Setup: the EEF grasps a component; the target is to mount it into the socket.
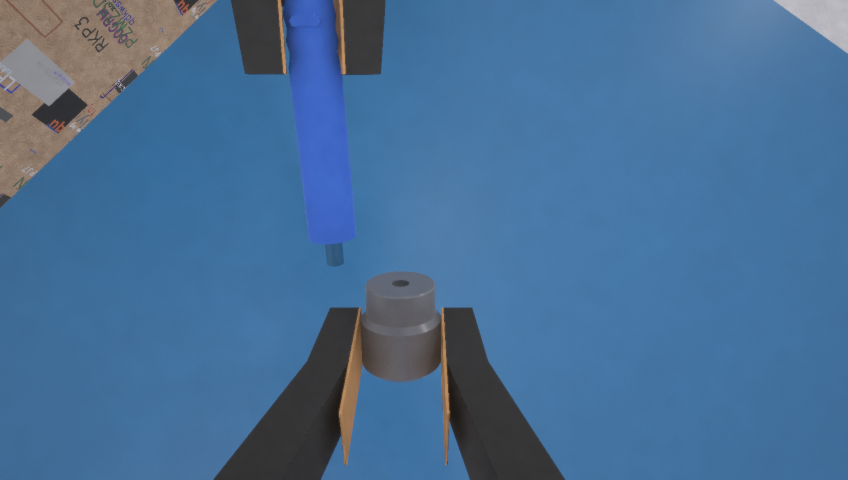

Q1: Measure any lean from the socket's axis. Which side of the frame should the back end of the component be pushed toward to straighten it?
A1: Right

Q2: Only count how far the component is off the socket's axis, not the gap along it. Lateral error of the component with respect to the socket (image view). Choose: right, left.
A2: Left
